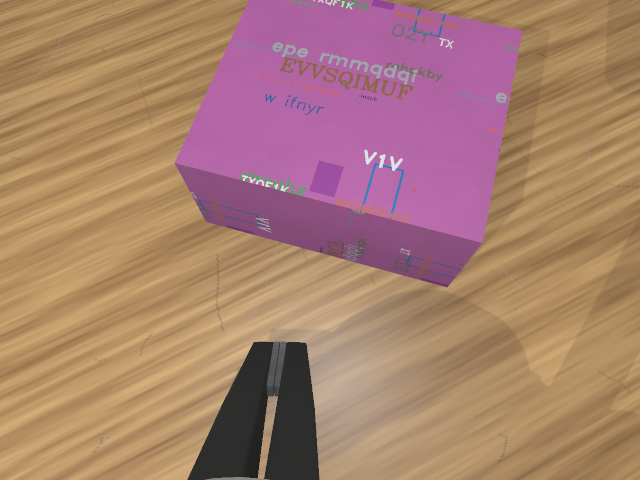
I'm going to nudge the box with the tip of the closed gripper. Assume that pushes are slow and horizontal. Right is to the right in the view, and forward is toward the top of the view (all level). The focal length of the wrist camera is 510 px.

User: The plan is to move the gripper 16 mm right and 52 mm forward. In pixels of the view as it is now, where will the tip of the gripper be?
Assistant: (325, 209)

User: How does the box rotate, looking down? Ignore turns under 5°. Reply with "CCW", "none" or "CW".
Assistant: none
